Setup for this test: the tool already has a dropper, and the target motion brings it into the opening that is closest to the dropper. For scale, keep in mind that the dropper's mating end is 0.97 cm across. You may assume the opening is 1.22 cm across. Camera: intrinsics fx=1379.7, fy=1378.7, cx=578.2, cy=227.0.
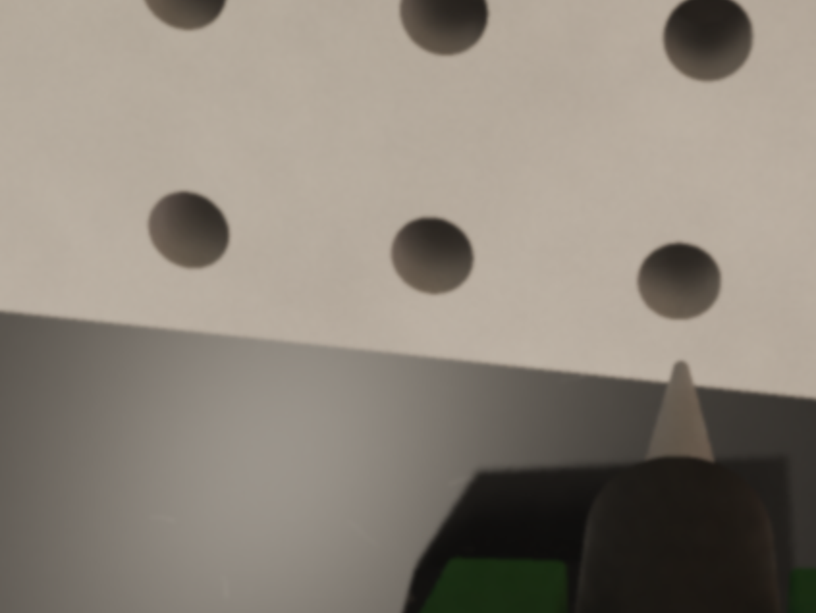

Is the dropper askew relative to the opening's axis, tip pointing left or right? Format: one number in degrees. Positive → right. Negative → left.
0
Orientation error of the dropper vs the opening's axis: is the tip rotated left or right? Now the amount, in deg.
0 degrees
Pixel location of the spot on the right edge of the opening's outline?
[721, 282]
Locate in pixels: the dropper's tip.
[681, 367]
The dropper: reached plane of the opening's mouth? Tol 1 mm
No
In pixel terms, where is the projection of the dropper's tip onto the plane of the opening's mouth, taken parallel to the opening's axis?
[682, 252]
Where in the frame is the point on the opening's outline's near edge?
[679, 242]
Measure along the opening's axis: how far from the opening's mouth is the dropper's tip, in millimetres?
37 mm
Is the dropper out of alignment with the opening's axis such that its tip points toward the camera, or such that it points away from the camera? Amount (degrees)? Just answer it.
2 degrees away
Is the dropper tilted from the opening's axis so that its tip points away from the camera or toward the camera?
Away
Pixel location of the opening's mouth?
[679, 281]
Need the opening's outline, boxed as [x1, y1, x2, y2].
[636, 242, 721, 320]
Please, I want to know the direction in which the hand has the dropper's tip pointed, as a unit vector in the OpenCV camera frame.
[0.08, -0.32, 0.94]
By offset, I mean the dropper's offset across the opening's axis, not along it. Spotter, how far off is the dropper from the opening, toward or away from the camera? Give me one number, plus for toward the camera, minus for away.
+5 mm
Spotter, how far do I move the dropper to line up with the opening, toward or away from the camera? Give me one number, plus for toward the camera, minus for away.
-5 mm
